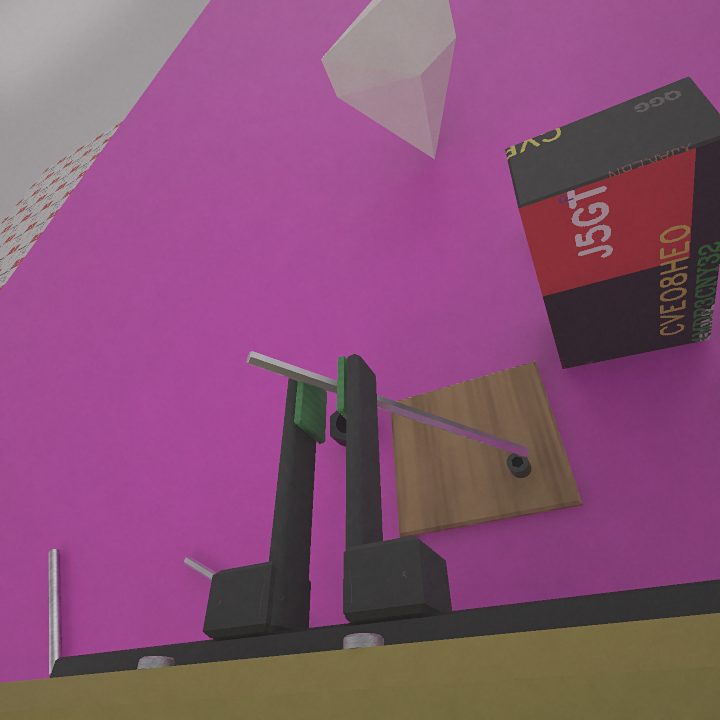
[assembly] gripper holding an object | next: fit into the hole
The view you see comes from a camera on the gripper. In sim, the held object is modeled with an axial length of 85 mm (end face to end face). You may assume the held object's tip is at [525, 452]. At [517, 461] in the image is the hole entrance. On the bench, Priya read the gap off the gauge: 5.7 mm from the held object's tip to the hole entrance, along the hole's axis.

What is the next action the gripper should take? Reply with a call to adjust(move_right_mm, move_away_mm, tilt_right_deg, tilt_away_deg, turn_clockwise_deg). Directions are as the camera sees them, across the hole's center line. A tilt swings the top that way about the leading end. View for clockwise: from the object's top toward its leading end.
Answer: adjust(-3.3, 0.9, 32, -10, 0)
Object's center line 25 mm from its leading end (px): [458, 429]
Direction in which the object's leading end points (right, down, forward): [0.86, 0.33, 0.38]
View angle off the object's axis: 46°
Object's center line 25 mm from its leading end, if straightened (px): [505, 411]
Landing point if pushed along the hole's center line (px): [528, 459]
